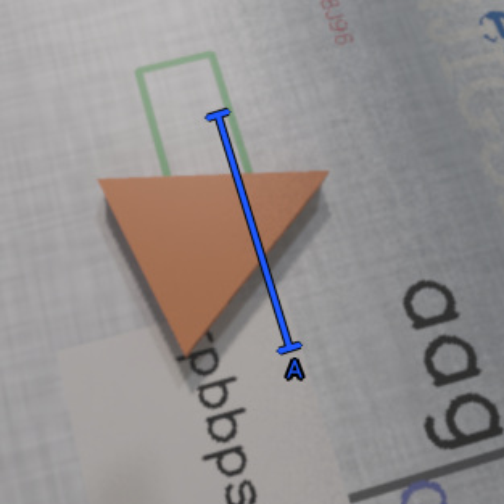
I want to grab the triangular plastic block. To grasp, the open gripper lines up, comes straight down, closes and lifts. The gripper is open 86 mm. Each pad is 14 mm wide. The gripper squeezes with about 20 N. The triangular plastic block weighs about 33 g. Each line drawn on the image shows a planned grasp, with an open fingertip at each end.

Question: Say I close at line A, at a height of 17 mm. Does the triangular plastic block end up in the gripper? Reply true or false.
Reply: false
